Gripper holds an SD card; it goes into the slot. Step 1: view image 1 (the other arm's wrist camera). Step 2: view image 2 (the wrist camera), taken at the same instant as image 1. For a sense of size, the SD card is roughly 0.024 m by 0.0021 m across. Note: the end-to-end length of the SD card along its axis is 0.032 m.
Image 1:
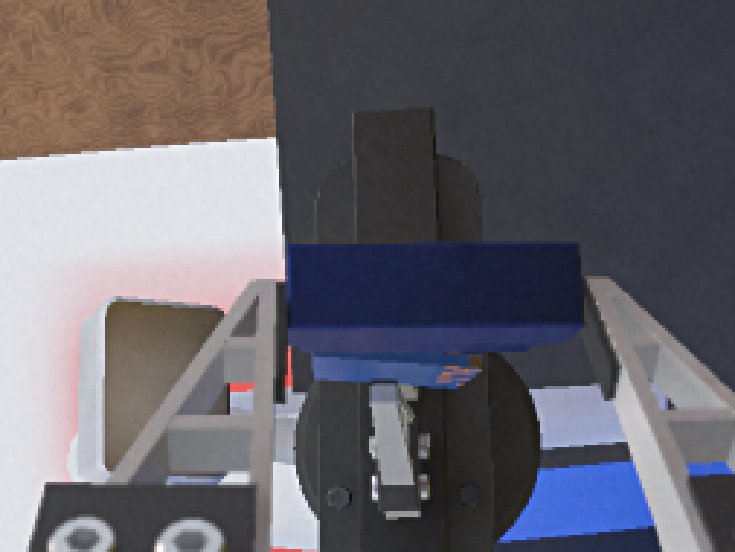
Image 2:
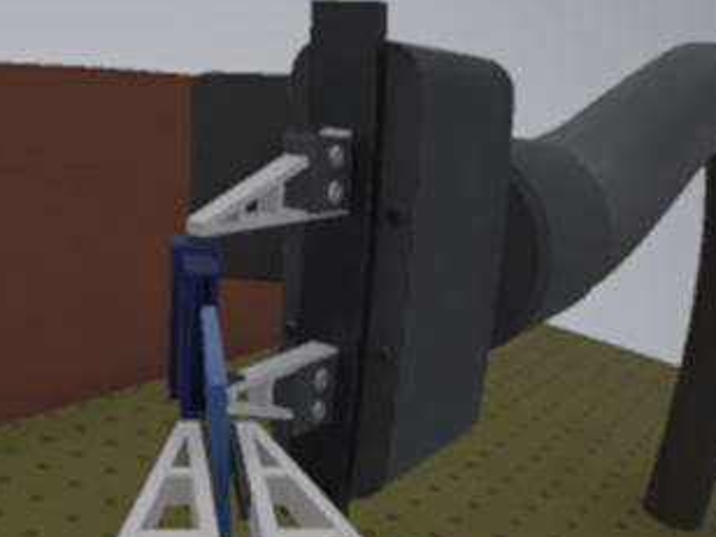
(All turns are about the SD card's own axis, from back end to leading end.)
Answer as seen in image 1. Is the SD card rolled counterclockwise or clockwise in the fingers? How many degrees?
5° clockwise
